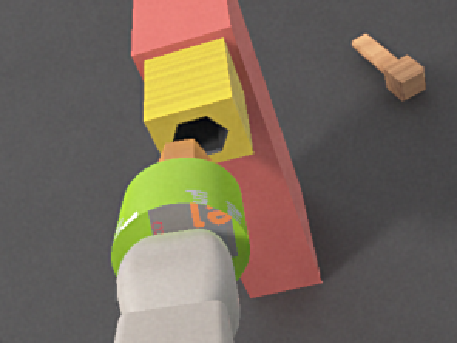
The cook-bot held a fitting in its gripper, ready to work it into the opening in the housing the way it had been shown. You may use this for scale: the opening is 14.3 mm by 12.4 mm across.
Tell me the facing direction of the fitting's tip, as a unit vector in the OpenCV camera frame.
[0.03, -0.27, 0.96]
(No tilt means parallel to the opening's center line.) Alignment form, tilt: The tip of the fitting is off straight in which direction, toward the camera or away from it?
The tip is off straight by 25° away from the camera.
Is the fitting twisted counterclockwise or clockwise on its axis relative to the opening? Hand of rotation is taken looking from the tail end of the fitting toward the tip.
clockwise
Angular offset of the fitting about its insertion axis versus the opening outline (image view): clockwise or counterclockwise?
clockwise
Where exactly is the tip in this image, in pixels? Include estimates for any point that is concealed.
[183, 162]
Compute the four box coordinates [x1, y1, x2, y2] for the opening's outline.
[174, 118, 225, 156]
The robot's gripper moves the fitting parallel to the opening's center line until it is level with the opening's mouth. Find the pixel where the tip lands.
[180, 96]
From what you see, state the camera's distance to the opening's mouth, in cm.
17.5 cm
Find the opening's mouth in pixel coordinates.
[200, 137]
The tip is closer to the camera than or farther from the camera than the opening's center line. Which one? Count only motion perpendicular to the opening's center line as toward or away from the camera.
closer
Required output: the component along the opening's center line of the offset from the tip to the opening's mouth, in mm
22 mm
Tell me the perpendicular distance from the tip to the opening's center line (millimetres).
15 mm
